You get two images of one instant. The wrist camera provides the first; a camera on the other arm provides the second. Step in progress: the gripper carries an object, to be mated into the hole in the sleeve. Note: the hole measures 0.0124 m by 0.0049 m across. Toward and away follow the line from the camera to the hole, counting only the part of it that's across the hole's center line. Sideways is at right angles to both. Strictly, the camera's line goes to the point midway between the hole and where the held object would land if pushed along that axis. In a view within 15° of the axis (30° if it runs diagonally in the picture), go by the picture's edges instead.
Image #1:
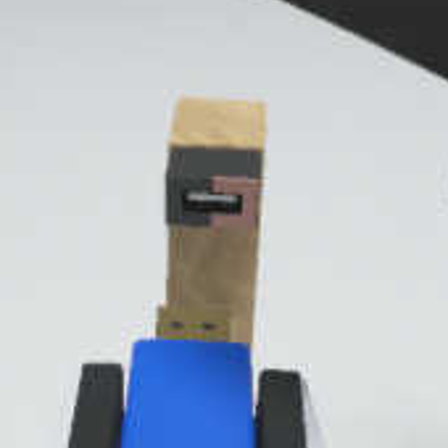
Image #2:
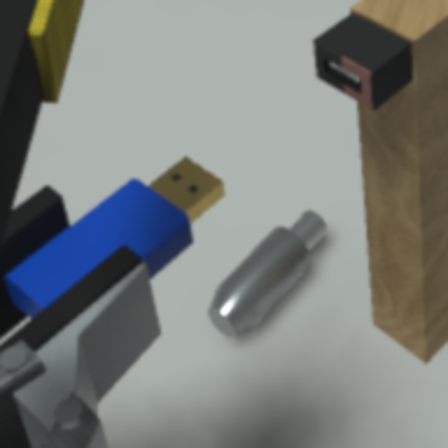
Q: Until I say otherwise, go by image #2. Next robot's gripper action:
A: Swing the object's rear end 2 degrees up in the image, pivoting on its leading end. Shift the object 0.5 mm down in the image and 0.5 mm towards the camera. Then guide it straight in.
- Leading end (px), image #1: (193, 317)
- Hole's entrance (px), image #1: (211, 203)
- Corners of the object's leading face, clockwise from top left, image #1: (157, 305), (230, 308), (228, 330), (157, 327)
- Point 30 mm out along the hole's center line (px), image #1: (202, 278)
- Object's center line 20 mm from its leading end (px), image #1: (190, 392)
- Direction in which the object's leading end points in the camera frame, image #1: [0.03, -0.67, 0.75]
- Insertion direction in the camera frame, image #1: [0.08, -0.66, 0.75]
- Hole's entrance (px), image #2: (342, 75)
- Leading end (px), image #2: (205, 175)
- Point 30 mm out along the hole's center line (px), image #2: (250, 144)
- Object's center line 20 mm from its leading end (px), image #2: (134, 232)
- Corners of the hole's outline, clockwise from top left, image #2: (322, 57), (360, 78), (362, 94), (324, 73)
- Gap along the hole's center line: 42.5 mm
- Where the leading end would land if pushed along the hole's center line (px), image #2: (339, 74)
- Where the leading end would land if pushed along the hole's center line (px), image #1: (208, 203)
